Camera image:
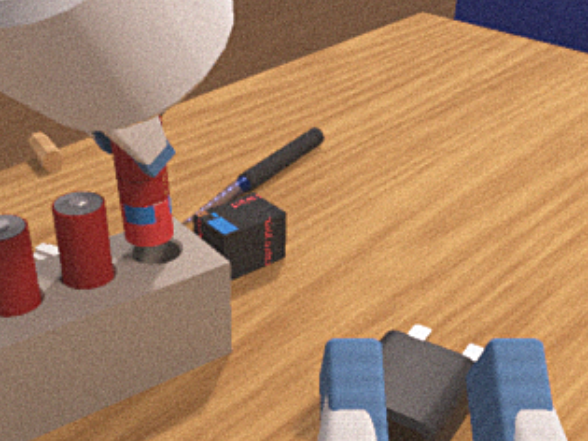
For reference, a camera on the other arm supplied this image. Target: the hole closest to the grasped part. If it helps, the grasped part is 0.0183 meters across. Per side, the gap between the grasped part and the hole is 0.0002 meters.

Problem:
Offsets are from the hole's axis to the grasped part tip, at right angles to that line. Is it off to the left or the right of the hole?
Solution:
left
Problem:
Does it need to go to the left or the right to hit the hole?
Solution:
right
